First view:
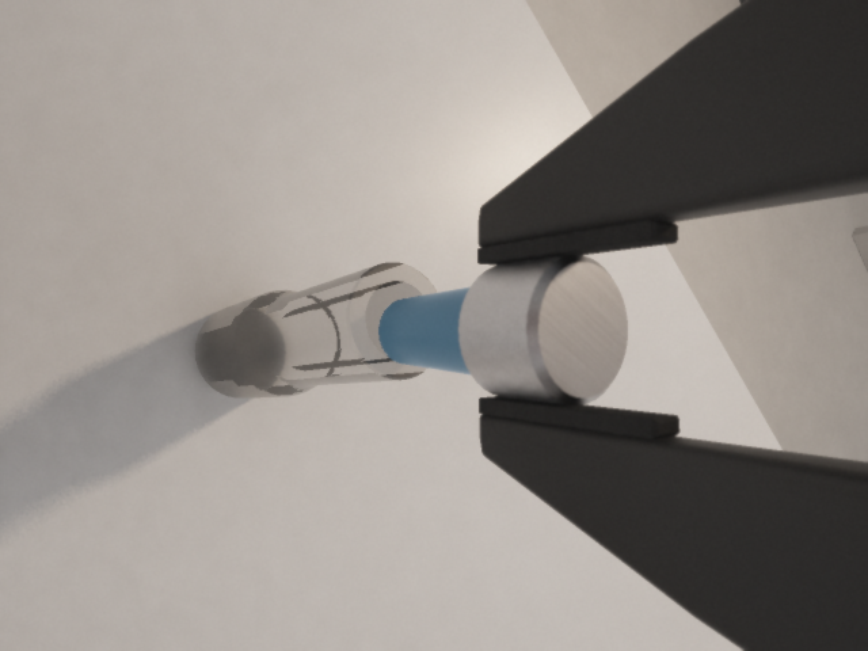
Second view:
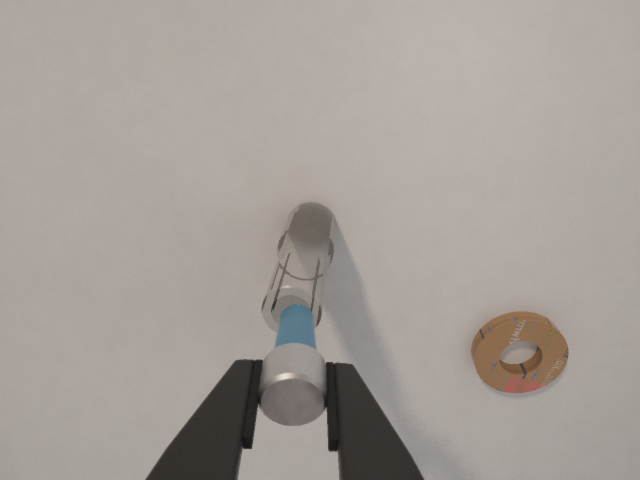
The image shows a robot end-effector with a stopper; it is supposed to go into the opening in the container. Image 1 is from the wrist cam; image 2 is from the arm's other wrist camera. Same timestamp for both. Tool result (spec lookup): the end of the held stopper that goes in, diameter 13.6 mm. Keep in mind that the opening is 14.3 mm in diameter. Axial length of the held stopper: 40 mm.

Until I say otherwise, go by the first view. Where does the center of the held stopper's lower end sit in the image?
[406, 331]

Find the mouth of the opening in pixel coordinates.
[400, 320]

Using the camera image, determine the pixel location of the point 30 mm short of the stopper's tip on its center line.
[529, 330]

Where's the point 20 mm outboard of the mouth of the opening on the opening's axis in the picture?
[472, 306]

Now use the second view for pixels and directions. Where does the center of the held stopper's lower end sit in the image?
[296, 318]

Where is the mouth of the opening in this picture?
[291, 312]

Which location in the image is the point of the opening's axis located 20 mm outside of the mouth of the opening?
[282, 348]

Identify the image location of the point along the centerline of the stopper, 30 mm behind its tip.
[293, 377]

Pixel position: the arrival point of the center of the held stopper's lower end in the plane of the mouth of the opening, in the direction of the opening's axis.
[297, 314]

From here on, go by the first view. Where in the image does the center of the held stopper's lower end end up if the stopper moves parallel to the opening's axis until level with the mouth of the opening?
[398, 332]

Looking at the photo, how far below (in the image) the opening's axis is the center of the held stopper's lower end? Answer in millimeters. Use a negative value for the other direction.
2.1

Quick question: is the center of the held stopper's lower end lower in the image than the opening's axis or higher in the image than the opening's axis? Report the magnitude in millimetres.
Lower, 2.1 mm

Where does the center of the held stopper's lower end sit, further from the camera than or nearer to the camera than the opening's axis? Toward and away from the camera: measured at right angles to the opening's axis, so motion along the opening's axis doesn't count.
Nearer

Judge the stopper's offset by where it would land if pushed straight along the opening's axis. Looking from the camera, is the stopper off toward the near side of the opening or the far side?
Near side

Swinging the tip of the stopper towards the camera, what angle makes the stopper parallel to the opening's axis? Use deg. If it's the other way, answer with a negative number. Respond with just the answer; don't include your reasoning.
1.0

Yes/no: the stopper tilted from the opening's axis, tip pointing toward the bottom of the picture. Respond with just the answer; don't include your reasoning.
No

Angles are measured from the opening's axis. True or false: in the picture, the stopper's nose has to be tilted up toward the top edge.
False

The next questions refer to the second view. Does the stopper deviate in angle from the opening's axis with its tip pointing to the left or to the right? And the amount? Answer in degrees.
Left, 5.2 degrees

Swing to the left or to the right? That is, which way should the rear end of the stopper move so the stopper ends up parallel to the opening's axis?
Left
